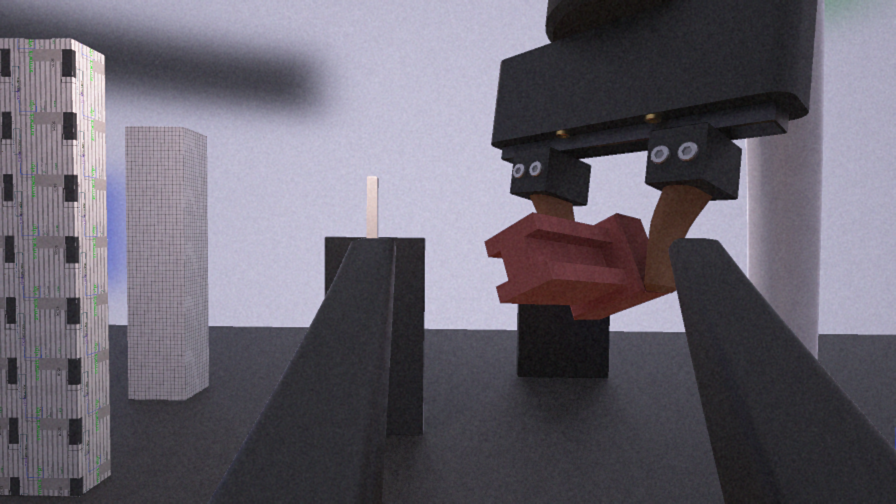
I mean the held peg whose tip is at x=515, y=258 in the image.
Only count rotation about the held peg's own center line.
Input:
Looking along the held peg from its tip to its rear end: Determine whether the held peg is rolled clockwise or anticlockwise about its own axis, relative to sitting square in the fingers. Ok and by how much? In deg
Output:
anticlockwise, 26°
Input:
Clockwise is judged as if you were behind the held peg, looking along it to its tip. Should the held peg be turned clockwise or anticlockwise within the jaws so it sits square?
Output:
anticlockwise
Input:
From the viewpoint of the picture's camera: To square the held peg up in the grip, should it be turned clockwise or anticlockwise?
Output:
clockwise
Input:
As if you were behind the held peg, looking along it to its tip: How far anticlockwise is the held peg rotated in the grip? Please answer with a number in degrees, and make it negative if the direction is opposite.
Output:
-26
